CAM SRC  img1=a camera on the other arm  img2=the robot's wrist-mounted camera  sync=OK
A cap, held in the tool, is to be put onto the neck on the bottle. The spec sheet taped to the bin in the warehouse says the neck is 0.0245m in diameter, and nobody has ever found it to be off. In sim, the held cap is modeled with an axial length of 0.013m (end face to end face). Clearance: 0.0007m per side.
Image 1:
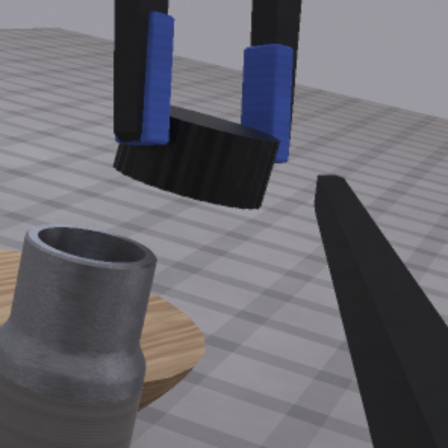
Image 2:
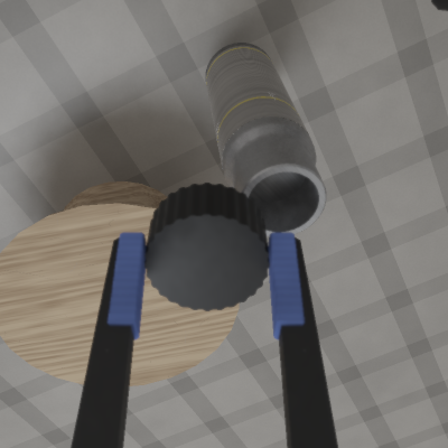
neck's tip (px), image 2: (283, 203)
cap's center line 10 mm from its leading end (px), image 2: (207, 256)
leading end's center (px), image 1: (186, 185)

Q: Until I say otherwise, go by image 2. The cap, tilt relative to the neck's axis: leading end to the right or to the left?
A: right

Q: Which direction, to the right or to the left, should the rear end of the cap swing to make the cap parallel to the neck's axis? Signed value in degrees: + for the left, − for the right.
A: -5
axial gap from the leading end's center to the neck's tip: 11.0 mm
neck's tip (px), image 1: (91, 244)
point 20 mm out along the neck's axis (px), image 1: (113, 137)

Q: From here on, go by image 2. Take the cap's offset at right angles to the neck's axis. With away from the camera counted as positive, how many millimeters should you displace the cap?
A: 4.8 mm
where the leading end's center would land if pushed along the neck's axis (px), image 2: (204, 206)
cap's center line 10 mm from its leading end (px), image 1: (200, 135)

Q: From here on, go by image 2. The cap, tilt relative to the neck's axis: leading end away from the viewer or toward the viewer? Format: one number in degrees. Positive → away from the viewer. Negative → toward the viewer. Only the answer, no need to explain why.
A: 1
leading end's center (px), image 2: (207, 231)
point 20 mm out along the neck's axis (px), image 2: (299, 249)
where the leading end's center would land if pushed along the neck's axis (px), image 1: (174, 240)

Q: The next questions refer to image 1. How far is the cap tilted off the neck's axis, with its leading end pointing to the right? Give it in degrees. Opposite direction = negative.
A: -4

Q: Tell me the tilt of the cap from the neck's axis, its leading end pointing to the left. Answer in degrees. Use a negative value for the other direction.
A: 4
